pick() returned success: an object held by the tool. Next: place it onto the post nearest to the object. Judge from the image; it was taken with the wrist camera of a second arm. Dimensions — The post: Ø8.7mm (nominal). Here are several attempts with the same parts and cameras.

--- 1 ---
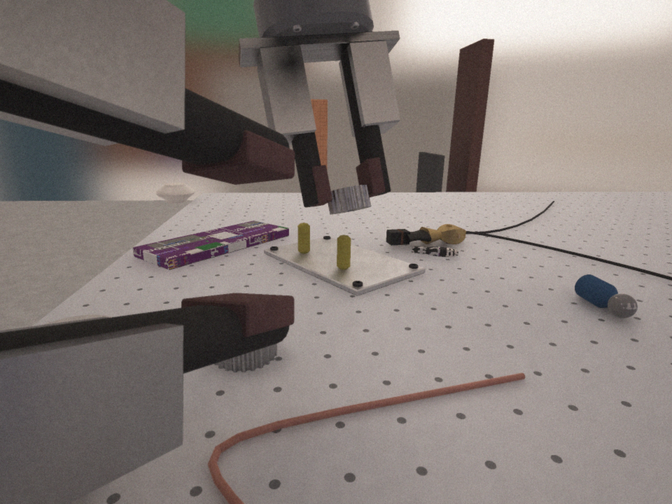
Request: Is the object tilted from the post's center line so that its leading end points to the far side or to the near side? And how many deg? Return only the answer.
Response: 14.6 degrees to the near side

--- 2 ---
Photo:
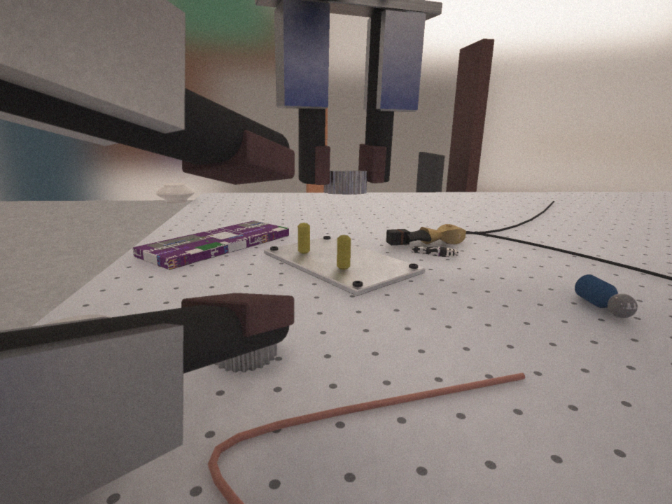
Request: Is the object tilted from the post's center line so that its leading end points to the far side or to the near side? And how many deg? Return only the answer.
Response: 4.3 degrees to the near side

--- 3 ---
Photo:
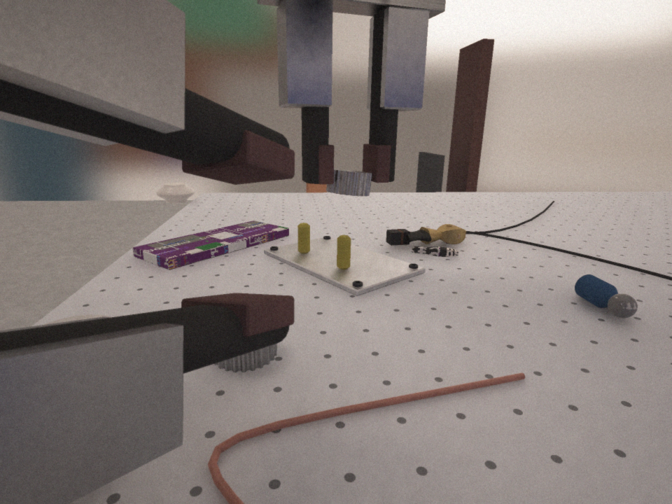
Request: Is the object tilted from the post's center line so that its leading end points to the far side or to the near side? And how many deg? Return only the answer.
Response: 3.5 degrees to the near side

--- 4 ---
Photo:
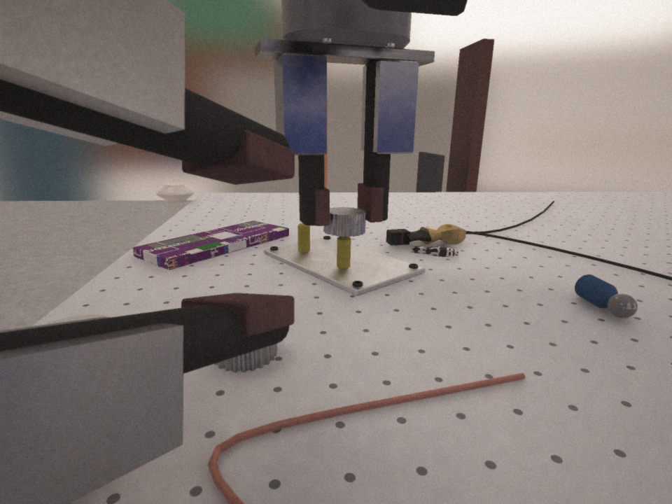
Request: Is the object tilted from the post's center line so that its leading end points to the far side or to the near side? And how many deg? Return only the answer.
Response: 0.3 degrees to the near side

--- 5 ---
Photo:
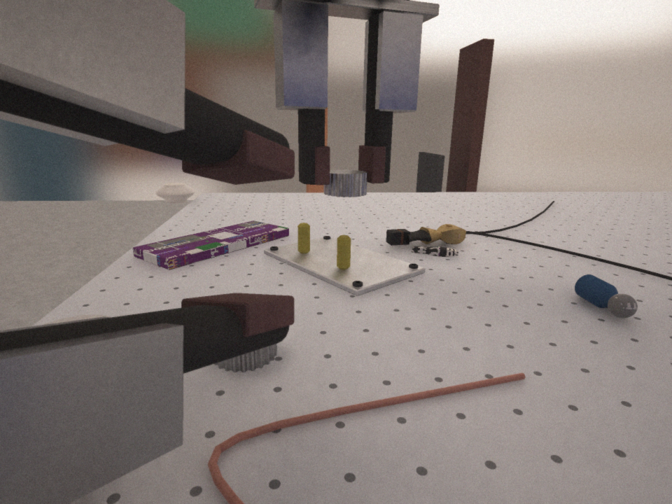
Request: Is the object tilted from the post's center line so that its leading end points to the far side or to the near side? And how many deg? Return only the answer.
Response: 0.0 degrees

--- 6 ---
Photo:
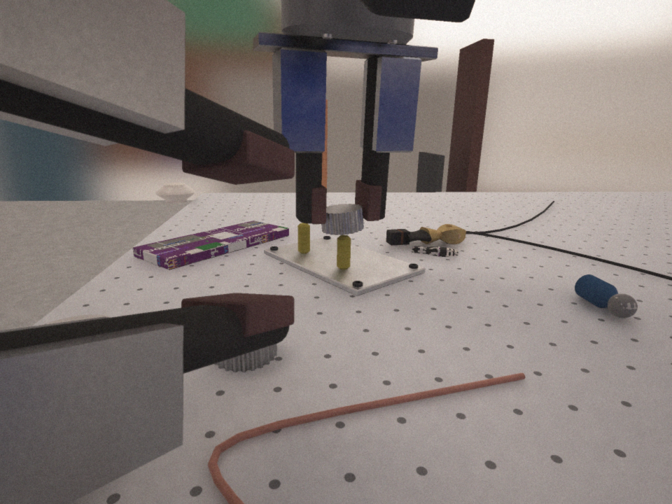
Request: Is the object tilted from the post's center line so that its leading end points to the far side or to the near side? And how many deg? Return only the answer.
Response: 1.9 degrees to the far side

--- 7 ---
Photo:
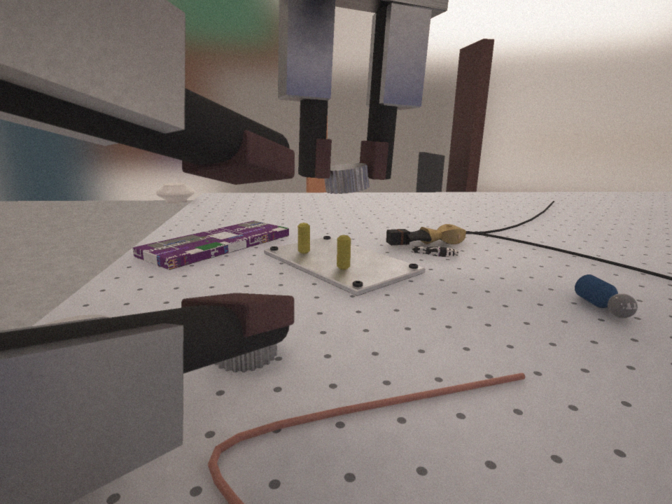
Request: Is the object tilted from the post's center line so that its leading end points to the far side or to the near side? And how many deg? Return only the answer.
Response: 2.8 degrees to the far side

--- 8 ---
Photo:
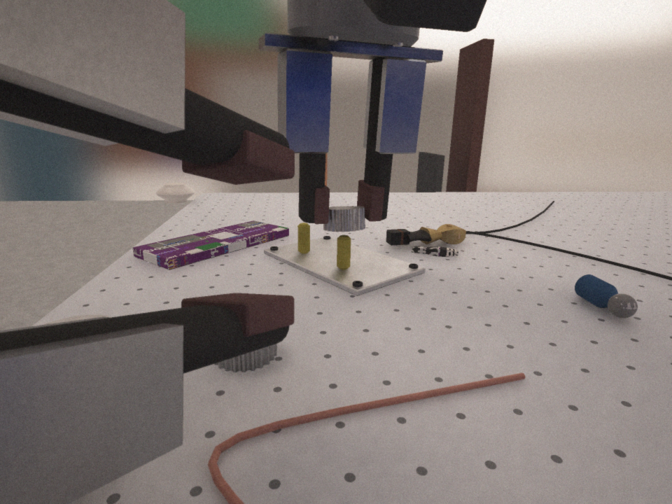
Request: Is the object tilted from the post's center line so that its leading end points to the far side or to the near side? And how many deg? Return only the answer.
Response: 5.9 degrees to the near side
